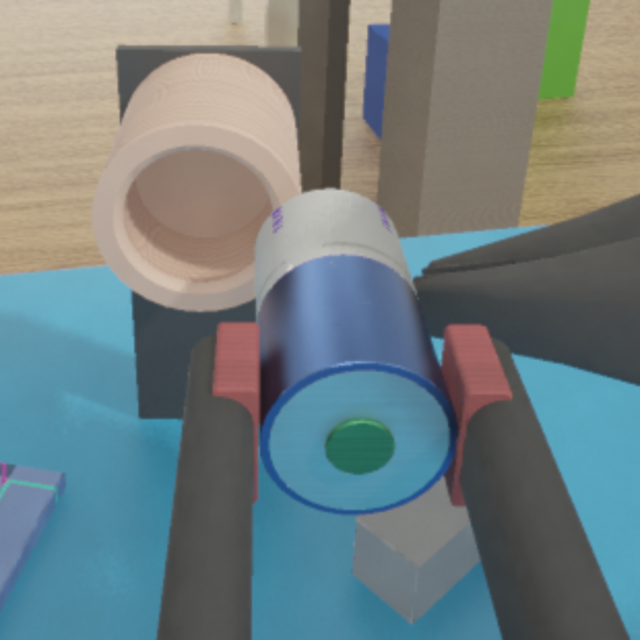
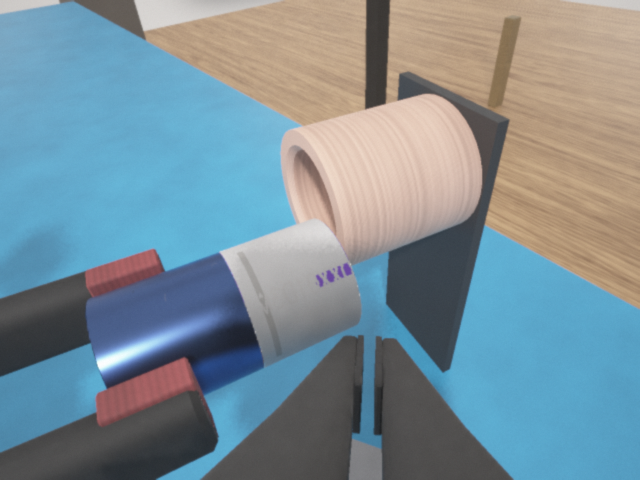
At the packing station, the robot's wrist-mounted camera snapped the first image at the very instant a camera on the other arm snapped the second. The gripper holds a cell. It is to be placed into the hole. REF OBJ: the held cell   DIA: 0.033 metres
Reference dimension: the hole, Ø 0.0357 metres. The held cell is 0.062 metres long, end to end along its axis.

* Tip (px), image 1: (326, 252)
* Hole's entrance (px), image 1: (197, 222)
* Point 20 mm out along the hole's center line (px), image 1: (191, 268)
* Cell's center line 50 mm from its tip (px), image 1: (351, 399)
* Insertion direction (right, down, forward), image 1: [0.02, -0.42, 0.91]
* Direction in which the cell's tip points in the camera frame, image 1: [-0.01, -0.42, 0.91]
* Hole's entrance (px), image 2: (309, 203)
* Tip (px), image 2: (332, 272)
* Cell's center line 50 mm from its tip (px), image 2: (158, 343)
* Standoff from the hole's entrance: 7 mm
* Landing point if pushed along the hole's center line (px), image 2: (353, 264)
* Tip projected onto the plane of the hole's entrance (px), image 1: (324, 238)
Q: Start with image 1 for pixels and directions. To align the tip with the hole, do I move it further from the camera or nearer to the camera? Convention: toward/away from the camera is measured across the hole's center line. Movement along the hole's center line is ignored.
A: Nearer
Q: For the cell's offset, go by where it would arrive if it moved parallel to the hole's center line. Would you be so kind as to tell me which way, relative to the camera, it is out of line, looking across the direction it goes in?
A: Away from the camera
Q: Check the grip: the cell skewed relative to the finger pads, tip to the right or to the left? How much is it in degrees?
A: Left, 1.2°
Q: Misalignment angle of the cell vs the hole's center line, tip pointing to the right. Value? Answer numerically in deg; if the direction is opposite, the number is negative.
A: -1.2
